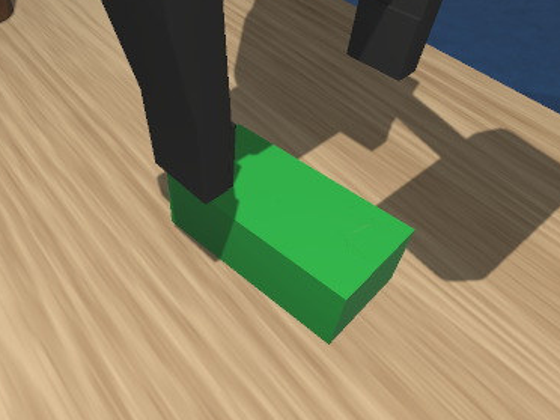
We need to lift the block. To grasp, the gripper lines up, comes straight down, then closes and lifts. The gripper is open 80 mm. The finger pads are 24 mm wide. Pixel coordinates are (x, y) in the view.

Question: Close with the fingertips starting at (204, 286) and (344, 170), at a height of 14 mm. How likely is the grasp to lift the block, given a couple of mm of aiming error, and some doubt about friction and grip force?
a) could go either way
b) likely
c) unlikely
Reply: b
